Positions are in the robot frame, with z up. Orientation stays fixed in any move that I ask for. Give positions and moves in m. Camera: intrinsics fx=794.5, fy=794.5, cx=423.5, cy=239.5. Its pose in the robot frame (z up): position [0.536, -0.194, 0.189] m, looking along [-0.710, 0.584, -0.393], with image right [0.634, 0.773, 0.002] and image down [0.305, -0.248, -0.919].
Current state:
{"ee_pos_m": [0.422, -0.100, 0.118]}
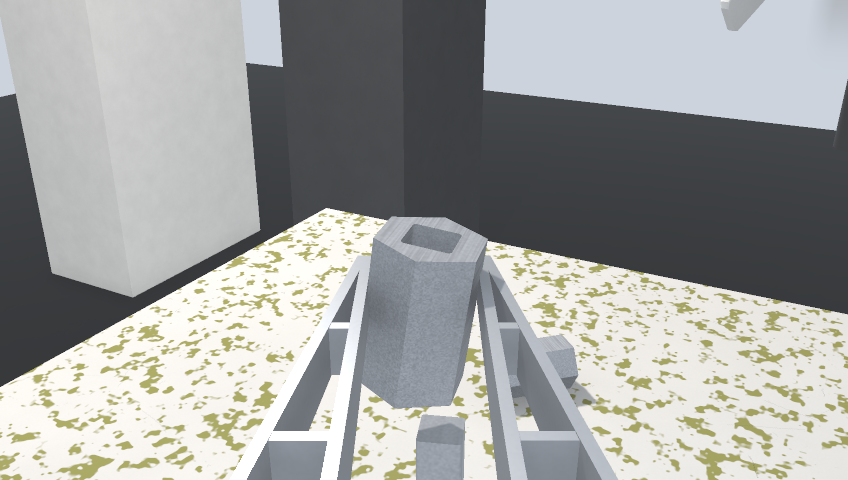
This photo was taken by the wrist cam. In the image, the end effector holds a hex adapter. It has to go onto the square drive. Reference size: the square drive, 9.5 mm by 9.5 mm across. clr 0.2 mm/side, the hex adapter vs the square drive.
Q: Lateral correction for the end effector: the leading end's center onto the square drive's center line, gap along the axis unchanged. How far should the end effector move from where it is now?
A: [0.005, 0.004, 0.000]
